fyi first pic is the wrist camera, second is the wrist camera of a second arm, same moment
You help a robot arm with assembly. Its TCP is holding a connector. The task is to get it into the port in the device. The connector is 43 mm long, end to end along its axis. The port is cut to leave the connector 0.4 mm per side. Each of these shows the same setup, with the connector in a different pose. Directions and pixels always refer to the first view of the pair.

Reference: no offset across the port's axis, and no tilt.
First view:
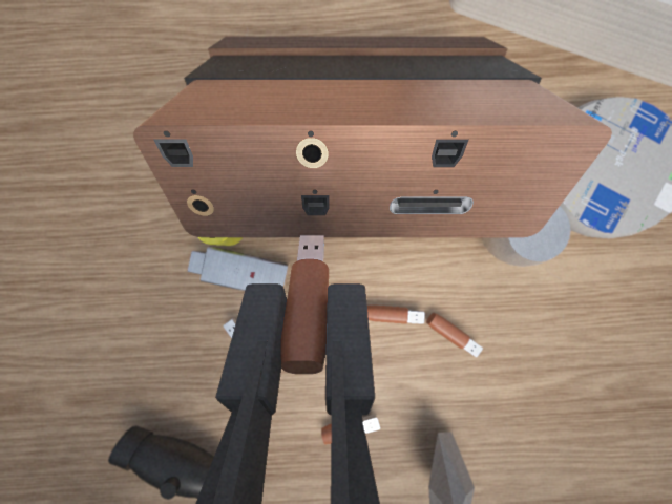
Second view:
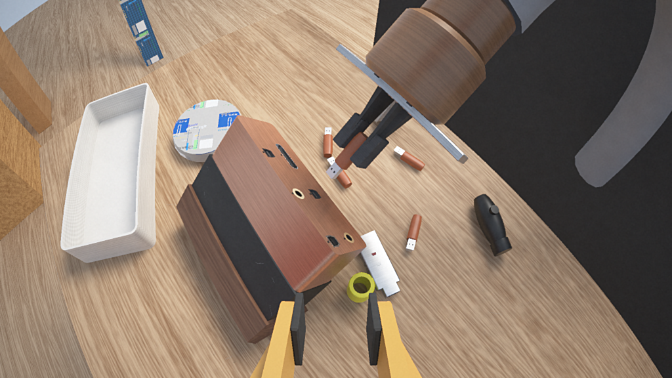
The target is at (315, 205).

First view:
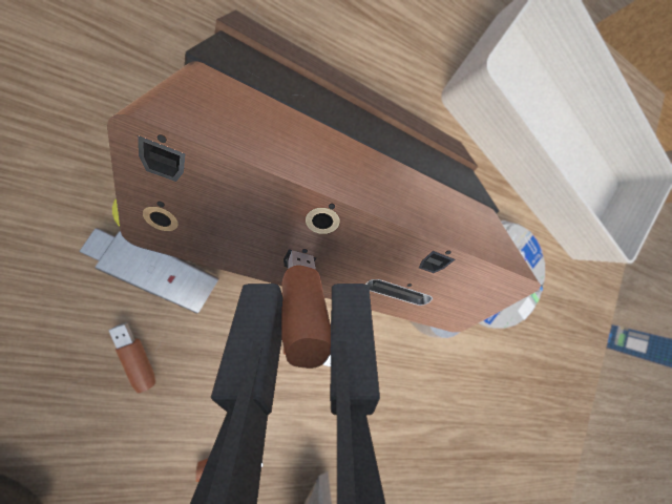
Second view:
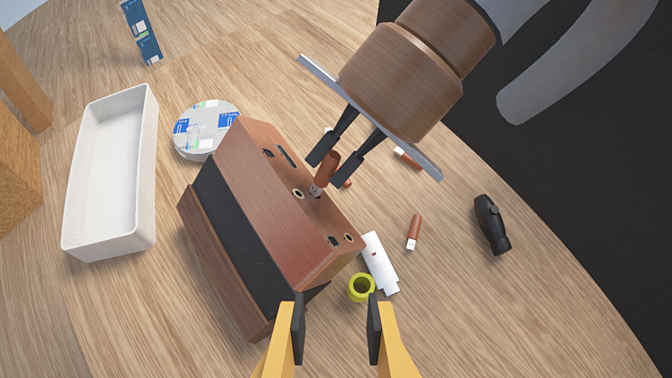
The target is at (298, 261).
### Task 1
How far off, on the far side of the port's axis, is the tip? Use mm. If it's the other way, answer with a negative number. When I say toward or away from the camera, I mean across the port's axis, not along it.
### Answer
-2.1
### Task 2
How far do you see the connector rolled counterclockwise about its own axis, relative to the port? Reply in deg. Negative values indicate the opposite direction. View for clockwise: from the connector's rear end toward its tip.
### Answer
2
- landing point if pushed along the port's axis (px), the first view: (299, 258)

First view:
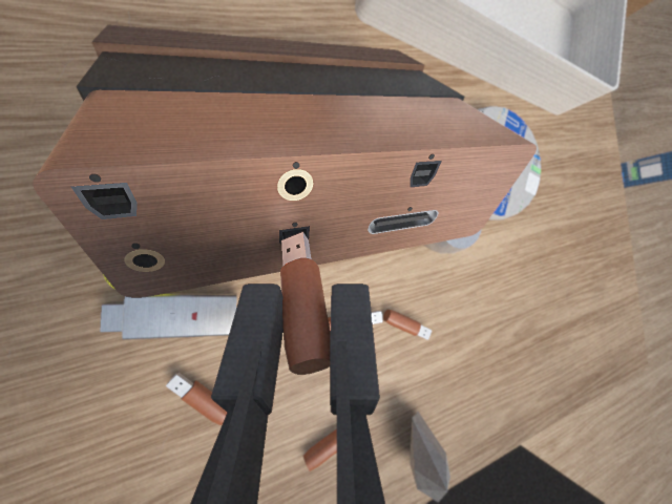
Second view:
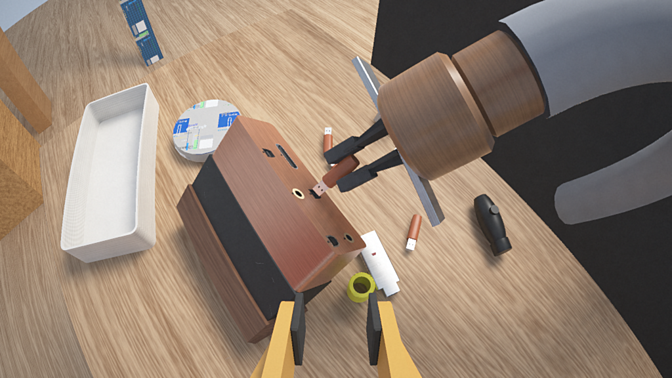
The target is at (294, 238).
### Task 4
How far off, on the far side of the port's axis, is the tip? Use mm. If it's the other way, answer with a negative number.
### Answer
-1.6
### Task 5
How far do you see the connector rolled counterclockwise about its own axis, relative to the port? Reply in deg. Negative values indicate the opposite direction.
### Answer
28
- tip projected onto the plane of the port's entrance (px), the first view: (294, 235)

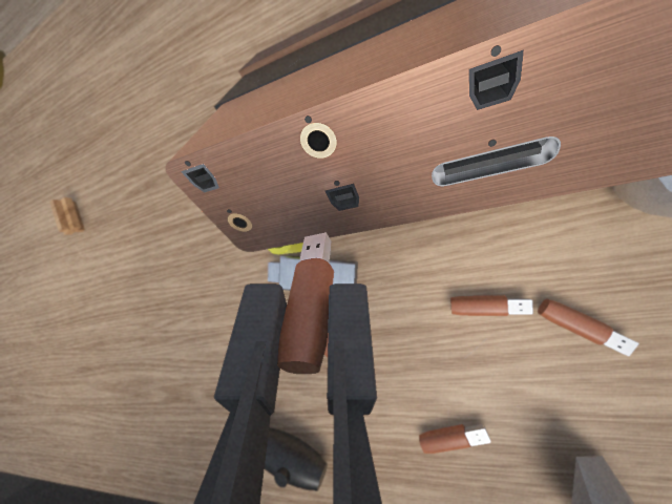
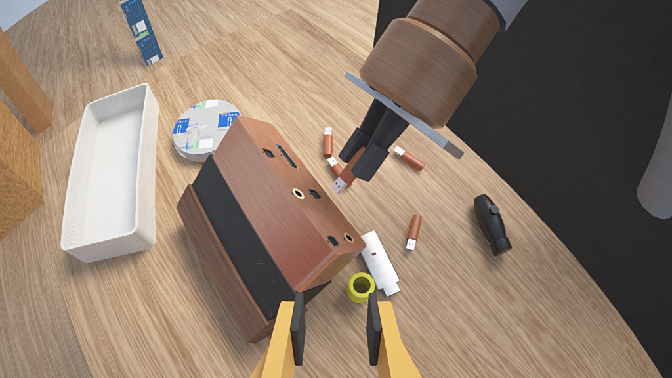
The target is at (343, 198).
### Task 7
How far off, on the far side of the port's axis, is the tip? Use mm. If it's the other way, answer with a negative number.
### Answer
9.1
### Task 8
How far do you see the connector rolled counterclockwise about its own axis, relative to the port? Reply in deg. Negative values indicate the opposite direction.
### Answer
-1
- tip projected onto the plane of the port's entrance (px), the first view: (325, 214)

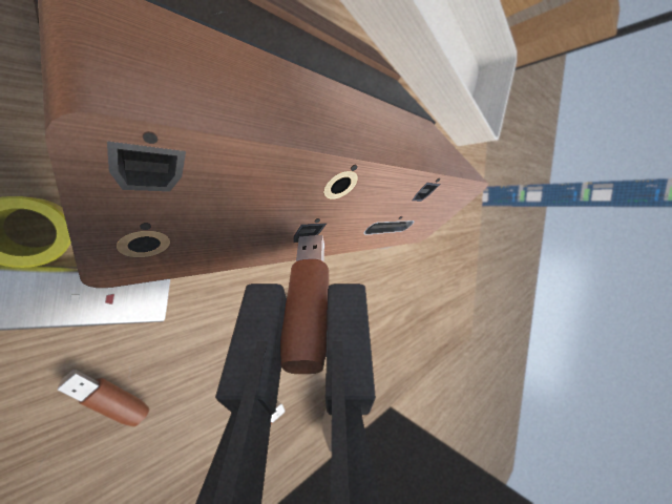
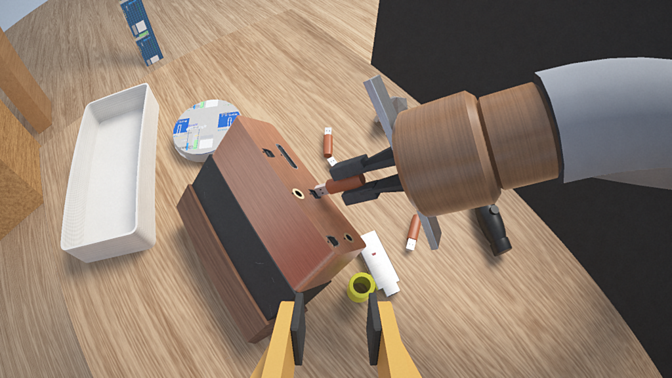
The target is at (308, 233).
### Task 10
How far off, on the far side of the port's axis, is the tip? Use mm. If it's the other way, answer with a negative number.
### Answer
2.7
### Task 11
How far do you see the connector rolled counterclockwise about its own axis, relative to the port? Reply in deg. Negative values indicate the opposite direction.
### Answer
36
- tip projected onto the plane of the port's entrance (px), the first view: (309, 236)
